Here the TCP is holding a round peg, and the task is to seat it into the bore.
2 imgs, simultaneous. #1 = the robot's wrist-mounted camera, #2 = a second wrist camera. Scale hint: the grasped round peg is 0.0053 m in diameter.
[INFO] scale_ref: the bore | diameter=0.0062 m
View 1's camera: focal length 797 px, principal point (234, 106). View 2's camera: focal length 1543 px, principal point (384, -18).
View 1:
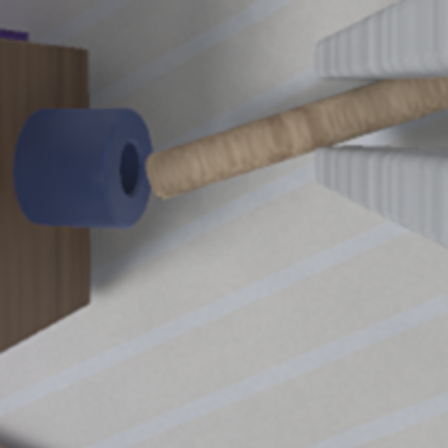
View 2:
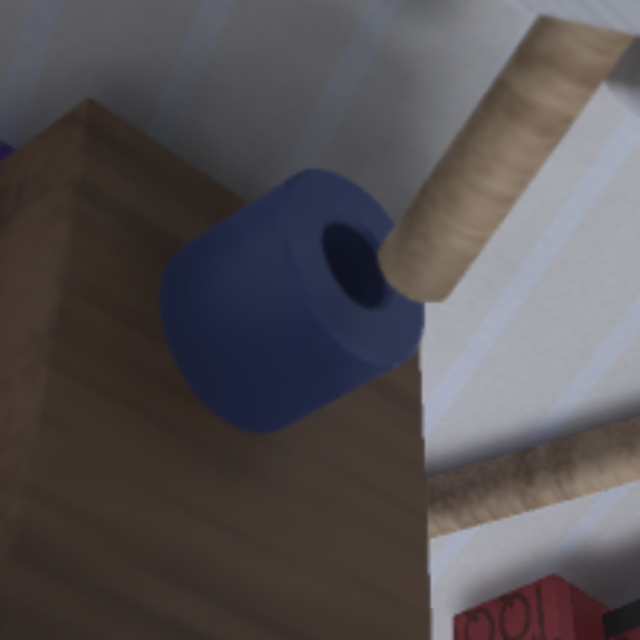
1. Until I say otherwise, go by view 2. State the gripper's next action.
Swing the round peg's back end 21° toward the bottom of the picture and 4° away from the viewer, pivoting on its tip. Move the round peg 2.5 mm toward the top of the picture and 1.5 mm away from the viewer. Then push it straight in.
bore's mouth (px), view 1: (132, 168)
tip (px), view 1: (152, 178)
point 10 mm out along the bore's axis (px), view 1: (212, 170)
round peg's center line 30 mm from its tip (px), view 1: (407, 96)
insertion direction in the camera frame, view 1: [-0.96, 0.00, 0.28]
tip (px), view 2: (410, 277)
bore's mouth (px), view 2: (358, 261)
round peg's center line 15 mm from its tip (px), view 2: (532, 102)
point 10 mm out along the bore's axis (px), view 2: (474, 192)
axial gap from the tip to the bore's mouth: 3.7 mm
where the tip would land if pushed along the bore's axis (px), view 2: (367, 302)
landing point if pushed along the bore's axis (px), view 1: (122, 177)
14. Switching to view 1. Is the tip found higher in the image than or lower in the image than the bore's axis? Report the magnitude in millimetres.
lower, 1.1 mm
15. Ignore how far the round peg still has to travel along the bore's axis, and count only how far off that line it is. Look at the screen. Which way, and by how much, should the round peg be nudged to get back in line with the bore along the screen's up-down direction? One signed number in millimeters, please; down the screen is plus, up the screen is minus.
-1.1 mm
